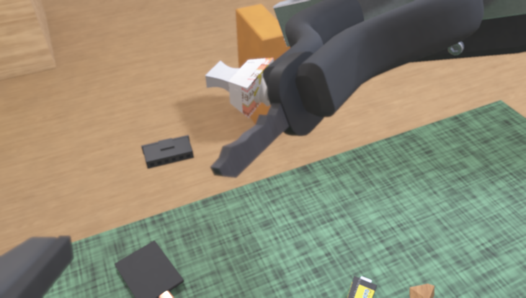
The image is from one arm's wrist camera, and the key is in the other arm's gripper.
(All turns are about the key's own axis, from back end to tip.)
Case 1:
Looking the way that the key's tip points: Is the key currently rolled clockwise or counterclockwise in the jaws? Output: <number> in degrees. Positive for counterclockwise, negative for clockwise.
0.6
